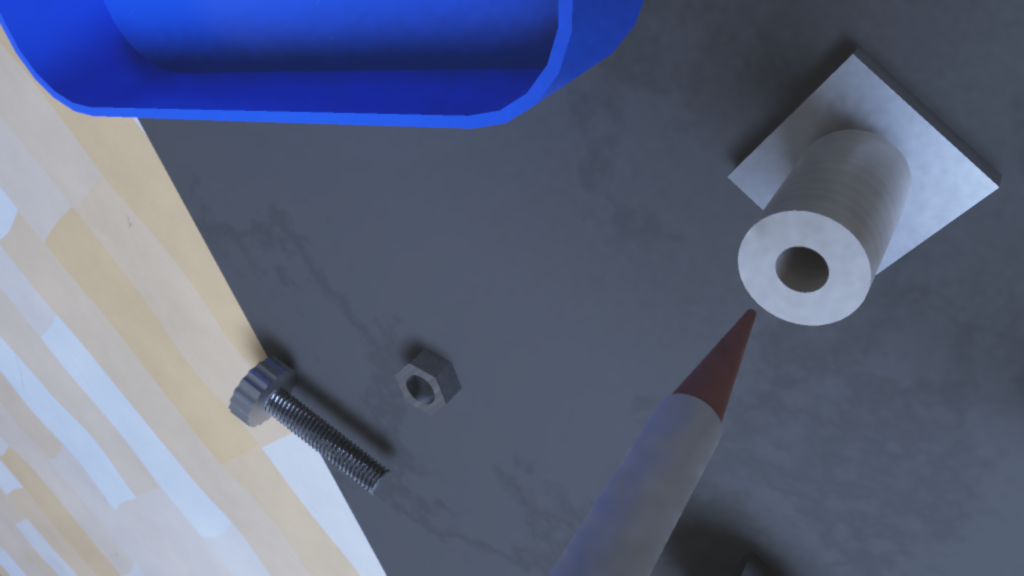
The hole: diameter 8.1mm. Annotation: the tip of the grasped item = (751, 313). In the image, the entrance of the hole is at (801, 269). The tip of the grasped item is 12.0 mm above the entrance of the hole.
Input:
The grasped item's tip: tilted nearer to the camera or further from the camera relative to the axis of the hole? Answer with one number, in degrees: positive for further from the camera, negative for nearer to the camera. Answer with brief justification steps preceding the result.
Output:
If it were straight, the grasped item would be seen about 36° from end-on
It's seen about 35° from end-on
Its rear end leans 36 - 35 = 1° nearer to the camera, so its tip points further from the camera
Answer: 1
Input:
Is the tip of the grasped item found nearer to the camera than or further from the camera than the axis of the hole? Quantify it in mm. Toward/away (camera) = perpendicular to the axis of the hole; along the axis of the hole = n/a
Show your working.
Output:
Tip at (751, 313), hole at (801, 269)
Gap along the axis ≈ 12.0 mm
Pushed straight in, it lands at (775, 274)
Its miss has a component of 16.5 px further from the camera
Scale that way ≈ 5.51 px/mm
Offset = 16.5 / 5.51 = 3.0 mm
Answer: 3.0 mm further
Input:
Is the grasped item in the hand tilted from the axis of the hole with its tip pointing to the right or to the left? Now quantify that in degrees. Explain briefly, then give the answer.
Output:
Tip at (751, 313)
30 mm back along its center line: (679, 436)
If it were straight, that would be at (674, 438)
The difference has a component of 3.8 px to the right
At about 8.55 px/mm, that's 3.8 / 8.55 = 0.4 mm
Its rear end leans asin(0.4 / 30) = 1° that way, so its tip points to the left
Answer: 1° left
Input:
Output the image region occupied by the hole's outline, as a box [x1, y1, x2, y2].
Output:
[775, 246, 828, 292]
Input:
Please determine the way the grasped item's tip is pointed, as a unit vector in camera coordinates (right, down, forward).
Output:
[0.50, -0.47, 0.73]
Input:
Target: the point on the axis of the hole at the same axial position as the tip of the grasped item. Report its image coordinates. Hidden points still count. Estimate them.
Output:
(779, 309)
